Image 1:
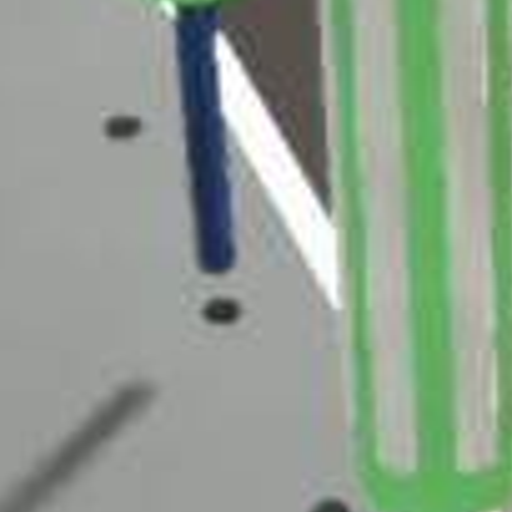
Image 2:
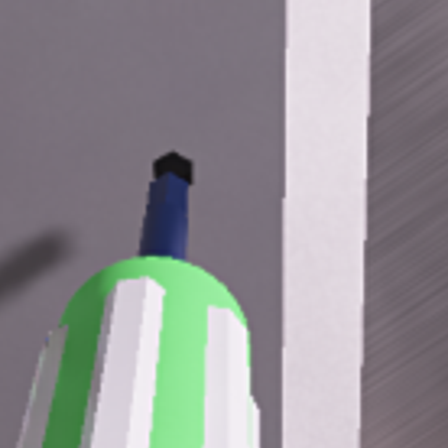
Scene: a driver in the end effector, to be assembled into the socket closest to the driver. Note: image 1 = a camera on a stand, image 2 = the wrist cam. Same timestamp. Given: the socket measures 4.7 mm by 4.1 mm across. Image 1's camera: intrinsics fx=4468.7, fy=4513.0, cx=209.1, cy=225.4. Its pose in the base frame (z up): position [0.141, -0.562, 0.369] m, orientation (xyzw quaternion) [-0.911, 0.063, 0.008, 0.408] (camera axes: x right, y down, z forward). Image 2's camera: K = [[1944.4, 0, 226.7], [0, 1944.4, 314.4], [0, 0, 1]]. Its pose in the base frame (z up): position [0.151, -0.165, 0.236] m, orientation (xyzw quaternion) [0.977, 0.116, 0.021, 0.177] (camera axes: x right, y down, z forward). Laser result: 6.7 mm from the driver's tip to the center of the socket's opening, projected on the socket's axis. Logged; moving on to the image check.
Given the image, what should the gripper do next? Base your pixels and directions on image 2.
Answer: It's lined up and straight, so slide it straight in.
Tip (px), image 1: (216, 264)
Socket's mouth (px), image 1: (222, 311)
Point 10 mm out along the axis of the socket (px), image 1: (215, 240)
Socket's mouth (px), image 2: (172, 173)
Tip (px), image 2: (169, 192)
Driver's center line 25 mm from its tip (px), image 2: (160, 278)
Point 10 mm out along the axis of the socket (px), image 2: (169, 202)
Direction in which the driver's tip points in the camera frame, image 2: [0.00, -0.35, 0.94]
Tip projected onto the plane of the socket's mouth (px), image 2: (171, 173)
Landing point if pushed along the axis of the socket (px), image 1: (220, 312)
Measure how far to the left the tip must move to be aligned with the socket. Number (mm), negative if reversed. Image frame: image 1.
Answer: -0.2
